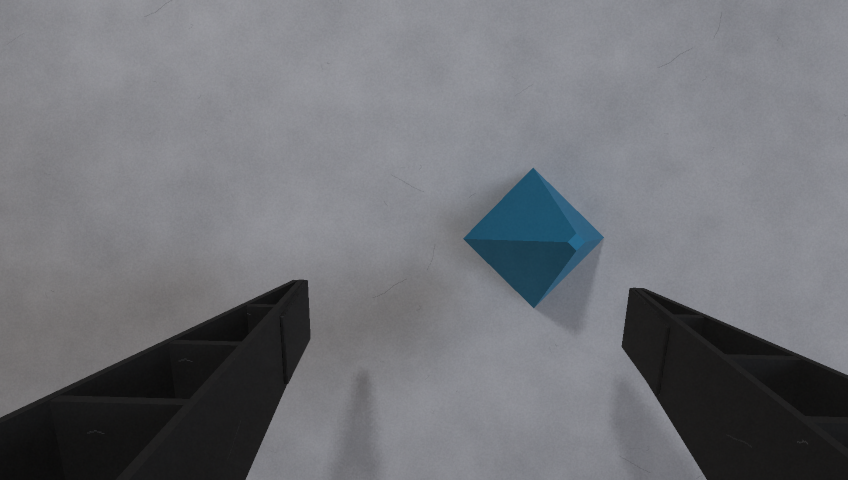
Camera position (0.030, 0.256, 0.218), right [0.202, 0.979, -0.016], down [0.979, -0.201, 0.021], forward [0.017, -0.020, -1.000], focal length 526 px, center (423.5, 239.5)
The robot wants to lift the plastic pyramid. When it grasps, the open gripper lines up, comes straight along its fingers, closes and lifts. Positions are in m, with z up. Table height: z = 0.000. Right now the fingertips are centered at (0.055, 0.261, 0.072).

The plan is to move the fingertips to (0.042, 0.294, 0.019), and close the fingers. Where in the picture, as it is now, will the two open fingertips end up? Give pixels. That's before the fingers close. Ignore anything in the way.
(422, 238) and (655, 243)

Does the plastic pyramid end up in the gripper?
Yes.
